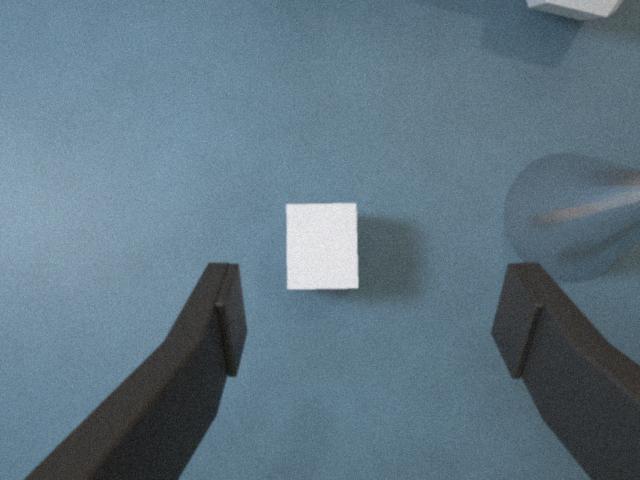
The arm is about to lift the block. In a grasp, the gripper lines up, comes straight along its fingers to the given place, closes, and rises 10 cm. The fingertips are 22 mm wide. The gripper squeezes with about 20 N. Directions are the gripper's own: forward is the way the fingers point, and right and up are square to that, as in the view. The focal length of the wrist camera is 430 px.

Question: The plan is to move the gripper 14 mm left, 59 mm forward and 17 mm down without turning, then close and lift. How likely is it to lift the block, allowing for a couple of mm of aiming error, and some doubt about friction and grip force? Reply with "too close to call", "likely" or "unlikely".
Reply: unlikely

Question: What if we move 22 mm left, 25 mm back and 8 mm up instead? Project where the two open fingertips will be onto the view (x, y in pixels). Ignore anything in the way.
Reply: [110, 343] and [437, 345]
